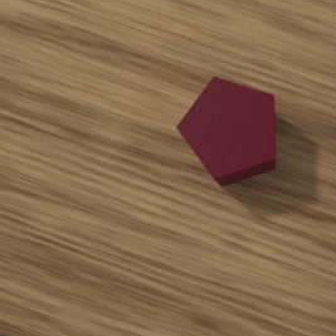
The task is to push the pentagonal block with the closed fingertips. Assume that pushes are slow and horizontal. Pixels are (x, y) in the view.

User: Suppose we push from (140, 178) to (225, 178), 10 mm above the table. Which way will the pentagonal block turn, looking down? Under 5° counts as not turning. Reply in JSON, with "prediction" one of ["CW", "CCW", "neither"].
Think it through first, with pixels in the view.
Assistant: In the view, it goes mostly right.
The center of mass is at (233, 134).
The push's line passes below the center of mass.
Pushing right, below the center of mass, turns it counterclockwise.
Answer: {"prediction": "CCW"}
